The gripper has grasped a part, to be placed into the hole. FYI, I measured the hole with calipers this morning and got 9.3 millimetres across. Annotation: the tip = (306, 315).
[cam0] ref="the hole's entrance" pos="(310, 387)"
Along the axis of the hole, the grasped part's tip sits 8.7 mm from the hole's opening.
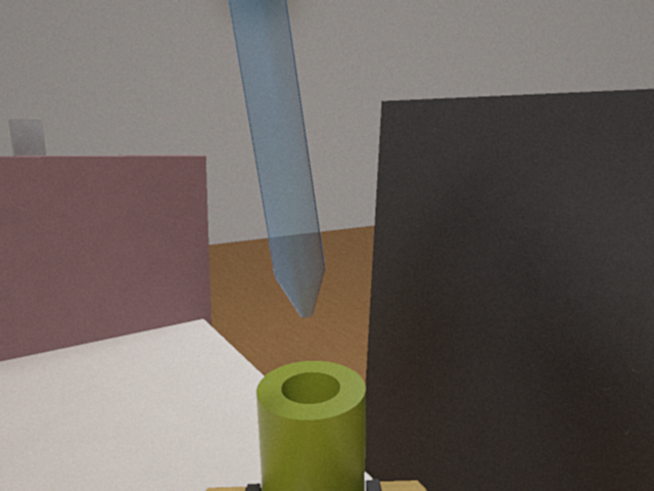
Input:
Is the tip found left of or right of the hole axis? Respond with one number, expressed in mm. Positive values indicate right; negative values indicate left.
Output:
-0.3
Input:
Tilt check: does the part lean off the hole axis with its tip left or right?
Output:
right
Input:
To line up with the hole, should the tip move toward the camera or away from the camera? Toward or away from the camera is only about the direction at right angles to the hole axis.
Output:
toward
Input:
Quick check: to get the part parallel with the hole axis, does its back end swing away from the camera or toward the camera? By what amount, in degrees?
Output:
toward, 2 degrees
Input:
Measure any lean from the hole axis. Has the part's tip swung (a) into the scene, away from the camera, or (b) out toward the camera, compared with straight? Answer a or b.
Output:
b
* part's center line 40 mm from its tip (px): (267, 65)
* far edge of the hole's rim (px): (310, 372)
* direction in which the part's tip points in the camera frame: [0.14, 0.97, 0.21]
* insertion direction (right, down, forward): [0.02, 0.97, 0.24]
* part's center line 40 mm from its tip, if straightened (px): (299, 61)
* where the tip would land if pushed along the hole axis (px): (308, 362)
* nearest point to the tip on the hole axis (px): (309, 335)
